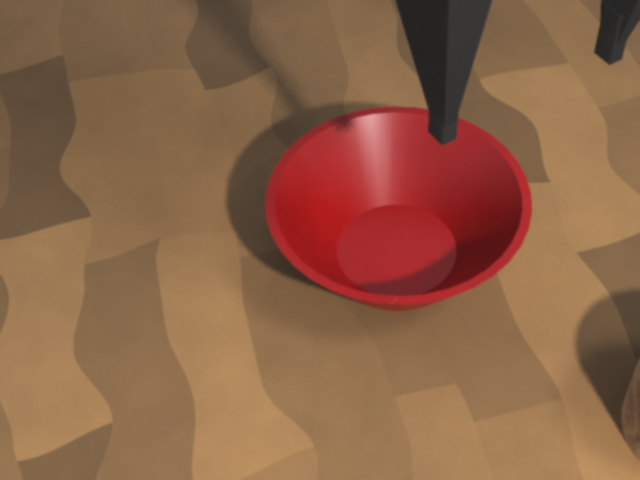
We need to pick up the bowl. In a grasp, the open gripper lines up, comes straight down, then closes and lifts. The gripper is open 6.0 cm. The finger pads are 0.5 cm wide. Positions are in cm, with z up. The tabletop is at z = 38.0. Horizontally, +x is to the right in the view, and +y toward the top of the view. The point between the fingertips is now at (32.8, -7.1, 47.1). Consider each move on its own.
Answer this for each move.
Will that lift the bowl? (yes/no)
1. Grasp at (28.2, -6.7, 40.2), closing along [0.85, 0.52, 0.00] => no
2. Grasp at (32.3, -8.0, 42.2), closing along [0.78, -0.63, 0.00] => no
